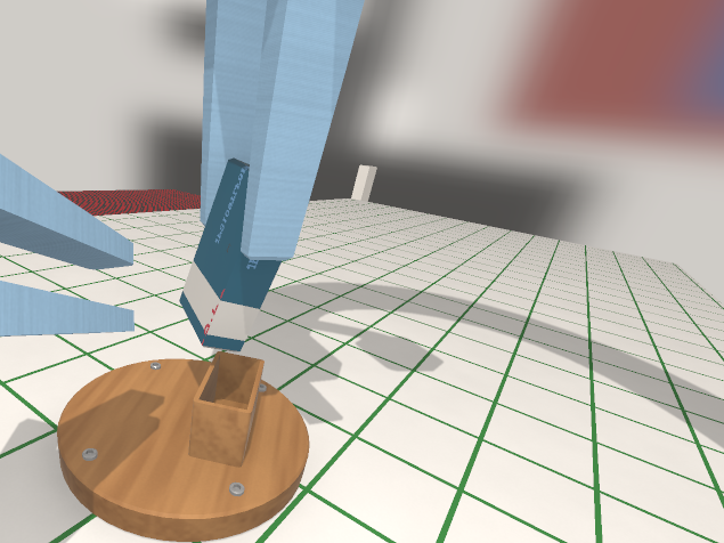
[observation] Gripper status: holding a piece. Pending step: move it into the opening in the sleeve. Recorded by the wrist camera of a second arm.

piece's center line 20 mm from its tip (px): [225, 281]
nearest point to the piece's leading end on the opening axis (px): [235, 356]
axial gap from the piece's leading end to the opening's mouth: 9.2 mm

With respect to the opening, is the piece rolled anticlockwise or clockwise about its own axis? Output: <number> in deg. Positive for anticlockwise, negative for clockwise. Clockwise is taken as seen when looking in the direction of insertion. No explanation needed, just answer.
32

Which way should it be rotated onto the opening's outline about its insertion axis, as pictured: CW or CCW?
CW
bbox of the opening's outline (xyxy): [198, 353, 260, 409]

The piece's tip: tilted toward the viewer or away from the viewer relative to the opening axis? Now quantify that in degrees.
0°
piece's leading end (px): [207, 327]
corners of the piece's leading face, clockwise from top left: [181, 305], [210, 311], [235, 352], [203, 347]

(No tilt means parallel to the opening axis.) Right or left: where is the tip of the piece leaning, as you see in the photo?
left

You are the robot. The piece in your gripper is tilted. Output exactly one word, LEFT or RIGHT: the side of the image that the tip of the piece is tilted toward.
LEFT
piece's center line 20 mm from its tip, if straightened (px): [212, 277]

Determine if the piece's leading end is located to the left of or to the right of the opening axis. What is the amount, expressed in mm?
11.8 mm left

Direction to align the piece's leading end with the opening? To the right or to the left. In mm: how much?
11.8 mm right
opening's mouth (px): [232, 378]
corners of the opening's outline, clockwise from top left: [220, 353], [260, 361], [247, 409], [198, 399]
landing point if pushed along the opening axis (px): [204, 348]

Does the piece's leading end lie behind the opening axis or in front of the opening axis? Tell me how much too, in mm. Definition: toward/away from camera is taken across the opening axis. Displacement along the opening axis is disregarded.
20.8 mm behind

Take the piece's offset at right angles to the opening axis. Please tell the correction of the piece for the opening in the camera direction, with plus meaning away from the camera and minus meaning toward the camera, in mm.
-20.8 mm
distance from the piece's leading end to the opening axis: 23.9 mm
